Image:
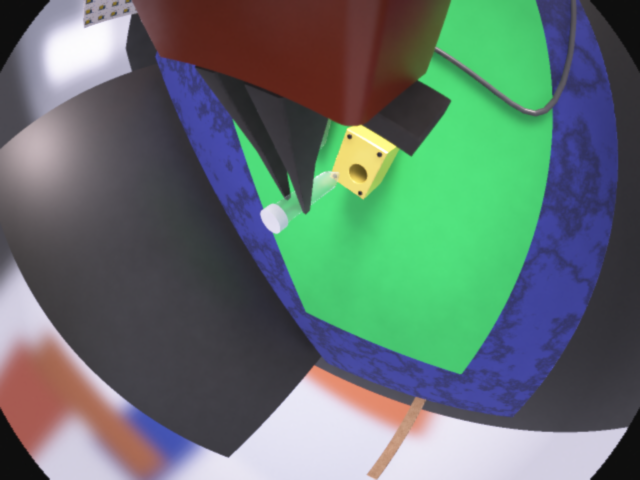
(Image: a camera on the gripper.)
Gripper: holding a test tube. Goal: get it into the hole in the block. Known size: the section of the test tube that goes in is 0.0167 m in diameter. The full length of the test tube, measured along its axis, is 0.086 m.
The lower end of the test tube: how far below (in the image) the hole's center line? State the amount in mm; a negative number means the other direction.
-10.7
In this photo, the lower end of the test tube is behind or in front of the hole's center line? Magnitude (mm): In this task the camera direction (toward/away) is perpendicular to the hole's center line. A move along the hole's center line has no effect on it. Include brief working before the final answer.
Tip at (337, 173), hole at (357, 174)
Gap along the axis ≈ 14.9 mm
Pushed straight in, it lands at (345, 168)
Its miss has a component of 6.6 px away from the viewer
Scale that way ≈ 0.82 px/mm
Offset = 6.6 / 0.82 = 8.0 mm
=> Behind, 8.0 mm
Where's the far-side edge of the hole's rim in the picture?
(350, 178)
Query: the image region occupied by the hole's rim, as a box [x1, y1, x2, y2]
[348, 164, 367, 183]
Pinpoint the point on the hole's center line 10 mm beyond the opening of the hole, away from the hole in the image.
(352, 177)
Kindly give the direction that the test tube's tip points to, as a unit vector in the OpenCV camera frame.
[0.60, -0.57, 0.56]
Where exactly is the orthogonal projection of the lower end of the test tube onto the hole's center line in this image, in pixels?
(350, 179)
